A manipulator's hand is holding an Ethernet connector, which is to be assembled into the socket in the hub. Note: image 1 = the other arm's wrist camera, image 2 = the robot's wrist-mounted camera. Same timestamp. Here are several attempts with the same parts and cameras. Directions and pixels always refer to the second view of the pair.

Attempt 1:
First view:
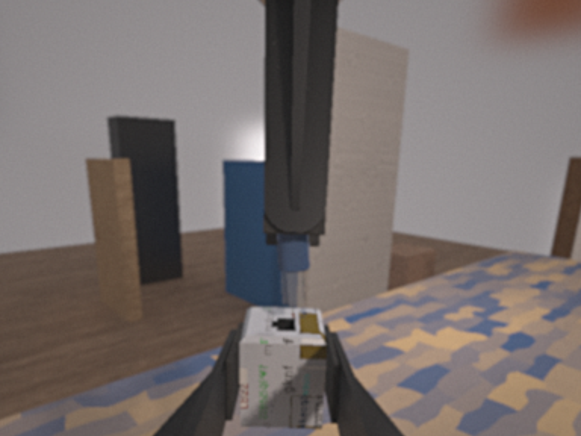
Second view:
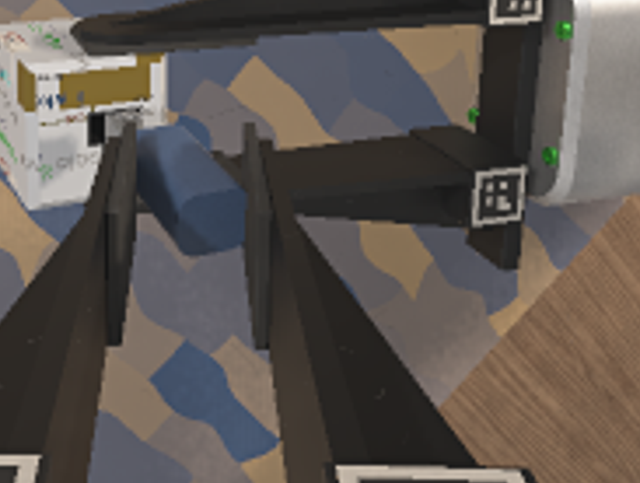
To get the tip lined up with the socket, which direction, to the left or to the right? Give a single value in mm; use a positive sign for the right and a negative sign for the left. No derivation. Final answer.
0.1

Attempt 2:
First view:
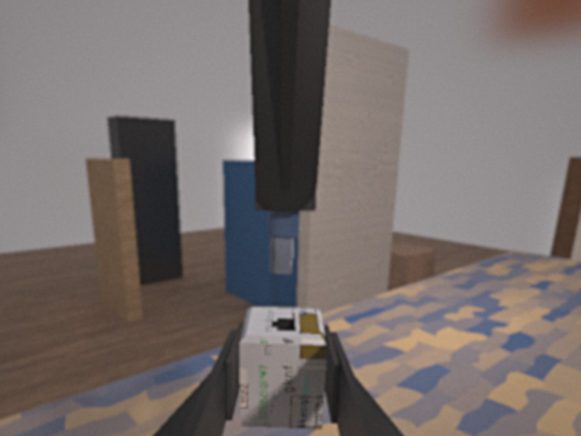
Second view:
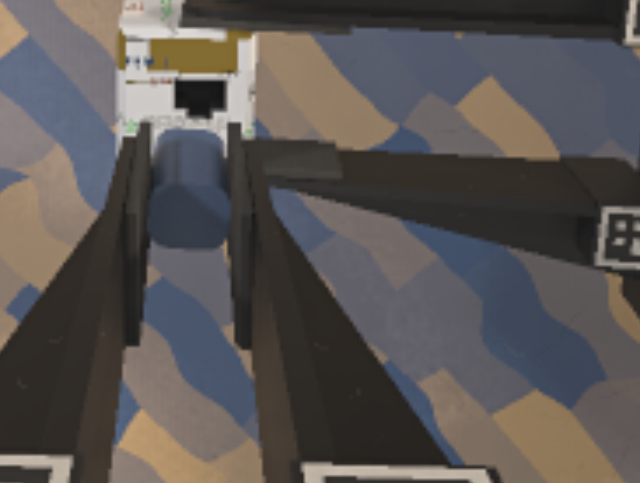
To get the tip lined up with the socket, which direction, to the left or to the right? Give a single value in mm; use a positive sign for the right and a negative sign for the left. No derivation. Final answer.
3.1
